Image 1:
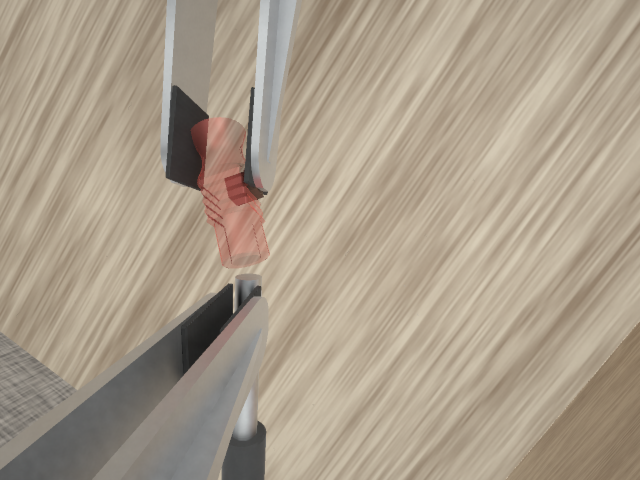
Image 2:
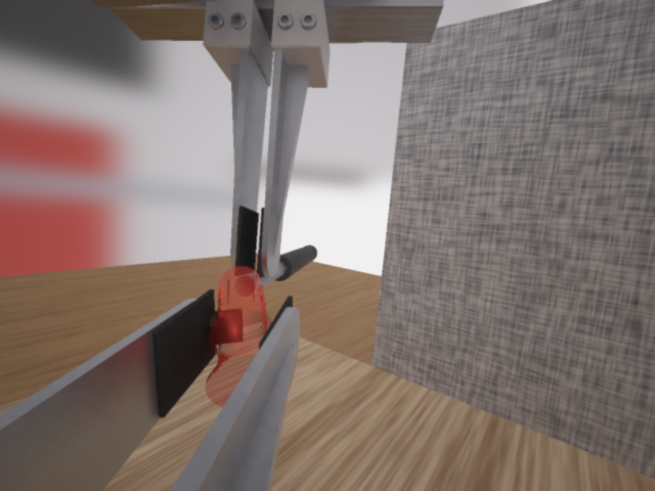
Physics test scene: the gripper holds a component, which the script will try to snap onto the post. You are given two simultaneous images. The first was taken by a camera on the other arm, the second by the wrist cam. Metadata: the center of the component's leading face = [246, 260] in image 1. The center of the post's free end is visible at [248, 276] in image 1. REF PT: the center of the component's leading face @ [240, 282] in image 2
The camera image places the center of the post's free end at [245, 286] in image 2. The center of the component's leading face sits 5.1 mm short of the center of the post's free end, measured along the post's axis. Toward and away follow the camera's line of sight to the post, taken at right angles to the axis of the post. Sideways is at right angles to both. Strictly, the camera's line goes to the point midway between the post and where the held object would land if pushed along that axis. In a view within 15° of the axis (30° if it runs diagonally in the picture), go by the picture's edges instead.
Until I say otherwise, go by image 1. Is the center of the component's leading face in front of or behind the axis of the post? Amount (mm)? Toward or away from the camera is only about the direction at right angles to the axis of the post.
in front, 2.0 mm
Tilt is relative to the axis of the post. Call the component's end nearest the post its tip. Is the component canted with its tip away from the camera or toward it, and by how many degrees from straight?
Tip toward the camera, 29°
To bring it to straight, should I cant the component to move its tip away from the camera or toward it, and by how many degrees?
Tip away from the camera, 29°
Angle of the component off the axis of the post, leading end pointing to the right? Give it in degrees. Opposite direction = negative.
14
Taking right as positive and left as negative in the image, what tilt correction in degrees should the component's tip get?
-14°
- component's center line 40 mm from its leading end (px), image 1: [218, 139]
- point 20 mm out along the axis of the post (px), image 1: [250, 205]
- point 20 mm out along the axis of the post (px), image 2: [220, 298]
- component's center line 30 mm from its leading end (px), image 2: [244, 347]
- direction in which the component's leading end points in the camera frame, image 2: [-0.26, -0.45, 0.85]
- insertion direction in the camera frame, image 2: [0.10, -0.05, 0.99]
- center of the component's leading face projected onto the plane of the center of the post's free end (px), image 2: [245, 280]
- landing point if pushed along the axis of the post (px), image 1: [246, 278]
